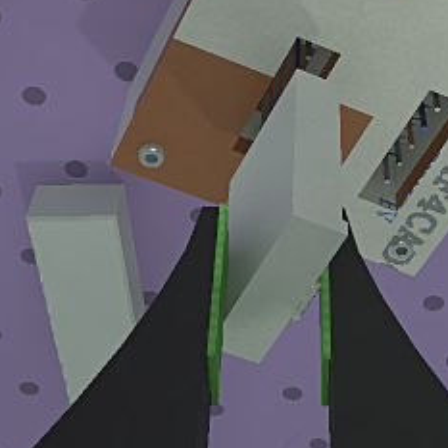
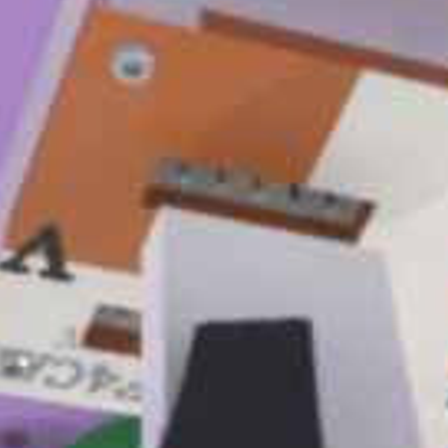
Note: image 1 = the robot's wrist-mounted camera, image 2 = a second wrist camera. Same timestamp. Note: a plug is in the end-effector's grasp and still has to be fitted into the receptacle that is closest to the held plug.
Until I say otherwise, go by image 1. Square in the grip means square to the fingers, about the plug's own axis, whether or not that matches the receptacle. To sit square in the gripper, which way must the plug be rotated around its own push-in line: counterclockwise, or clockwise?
It must be rotated counterclockwise, by 25 degrees.
